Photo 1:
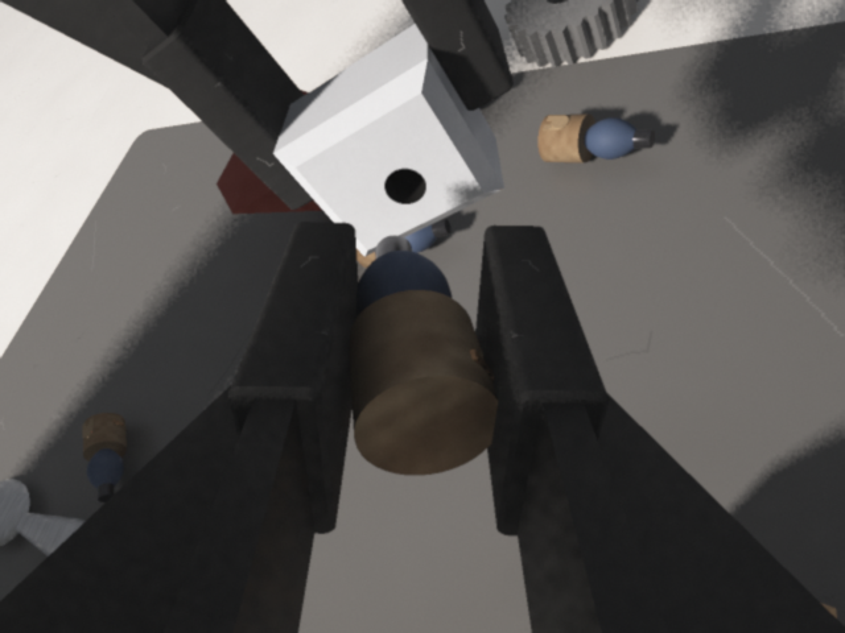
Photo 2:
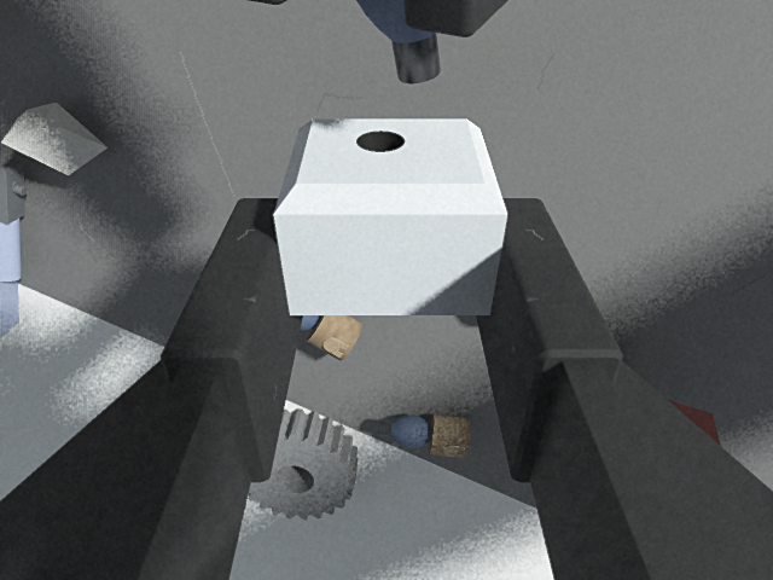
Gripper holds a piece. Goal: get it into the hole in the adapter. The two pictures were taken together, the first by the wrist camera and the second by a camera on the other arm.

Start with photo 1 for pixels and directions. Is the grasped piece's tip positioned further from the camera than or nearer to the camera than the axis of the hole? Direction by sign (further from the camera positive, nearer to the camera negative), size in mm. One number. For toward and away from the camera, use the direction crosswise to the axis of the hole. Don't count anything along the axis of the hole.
+7
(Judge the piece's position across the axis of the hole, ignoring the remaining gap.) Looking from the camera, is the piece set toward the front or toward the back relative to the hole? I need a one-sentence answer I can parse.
It is set toward the back.
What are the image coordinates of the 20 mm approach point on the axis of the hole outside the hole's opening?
(401, 279)
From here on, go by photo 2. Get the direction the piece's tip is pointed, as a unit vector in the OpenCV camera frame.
[0.19, 0.73, 0.66]
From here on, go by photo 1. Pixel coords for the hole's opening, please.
(405, 186)
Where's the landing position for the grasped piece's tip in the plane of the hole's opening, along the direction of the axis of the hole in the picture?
(395, 222)
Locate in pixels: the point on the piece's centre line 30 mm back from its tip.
(423, 401)
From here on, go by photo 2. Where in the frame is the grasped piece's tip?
(419, 75)
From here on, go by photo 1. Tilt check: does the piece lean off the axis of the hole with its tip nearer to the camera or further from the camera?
Further
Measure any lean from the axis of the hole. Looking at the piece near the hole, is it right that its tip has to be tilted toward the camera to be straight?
Yes
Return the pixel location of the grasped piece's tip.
(393, 250)
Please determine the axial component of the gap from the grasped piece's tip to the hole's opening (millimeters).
7 mm
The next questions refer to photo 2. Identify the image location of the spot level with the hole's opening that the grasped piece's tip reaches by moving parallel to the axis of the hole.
(417, 125)
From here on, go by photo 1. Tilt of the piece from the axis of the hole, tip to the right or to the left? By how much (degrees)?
Left, 8.0°
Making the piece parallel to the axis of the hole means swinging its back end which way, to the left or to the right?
Left
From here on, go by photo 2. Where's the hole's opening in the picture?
(380, 141)
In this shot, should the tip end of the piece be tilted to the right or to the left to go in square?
It should be tilted to the left.
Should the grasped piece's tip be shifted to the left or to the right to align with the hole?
Left
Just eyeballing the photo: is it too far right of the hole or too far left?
It's too far right.
